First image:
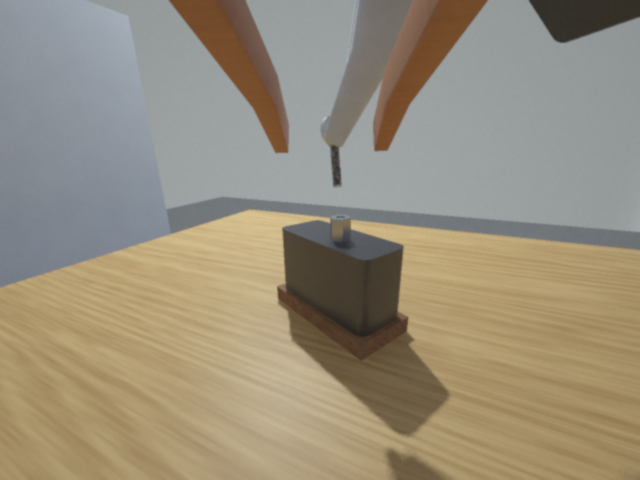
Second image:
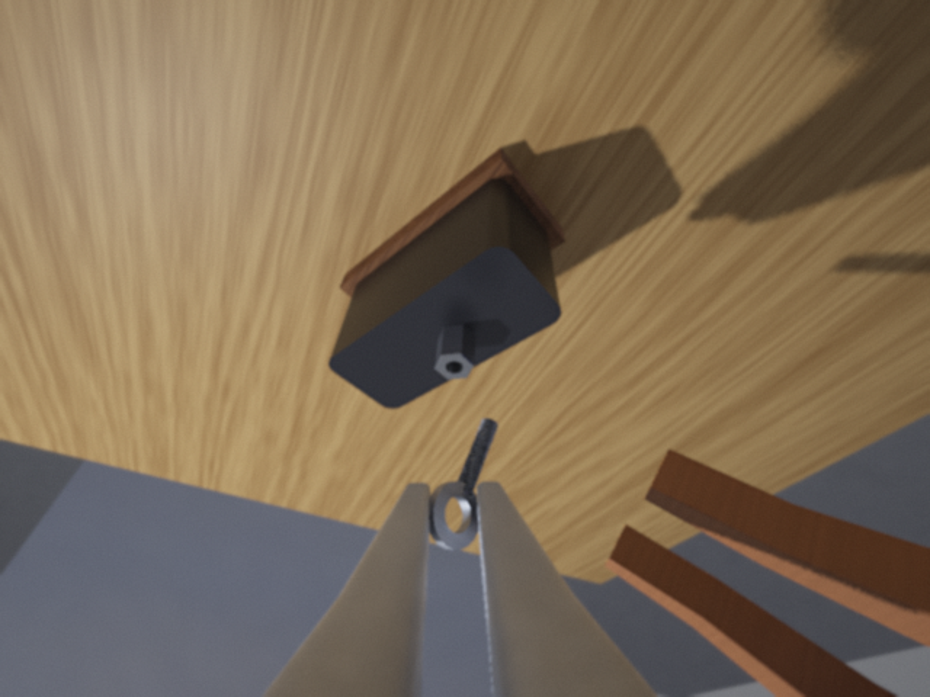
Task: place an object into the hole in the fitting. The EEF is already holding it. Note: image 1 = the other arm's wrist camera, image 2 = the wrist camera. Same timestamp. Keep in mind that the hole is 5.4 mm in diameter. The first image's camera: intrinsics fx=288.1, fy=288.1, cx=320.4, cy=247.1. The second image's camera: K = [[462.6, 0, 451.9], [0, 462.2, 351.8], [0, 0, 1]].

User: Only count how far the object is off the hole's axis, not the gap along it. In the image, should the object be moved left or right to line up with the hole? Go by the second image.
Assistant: Left
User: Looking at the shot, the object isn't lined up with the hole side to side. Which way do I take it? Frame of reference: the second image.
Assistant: Left
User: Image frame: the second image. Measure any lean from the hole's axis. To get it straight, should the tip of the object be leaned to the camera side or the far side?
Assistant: Lean it 5° to the far side.
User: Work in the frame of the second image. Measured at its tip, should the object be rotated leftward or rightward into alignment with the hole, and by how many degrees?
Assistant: Leftward, 18°
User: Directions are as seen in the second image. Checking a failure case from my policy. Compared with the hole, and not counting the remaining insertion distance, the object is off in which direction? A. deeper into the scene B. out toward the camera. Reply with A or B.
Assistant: A
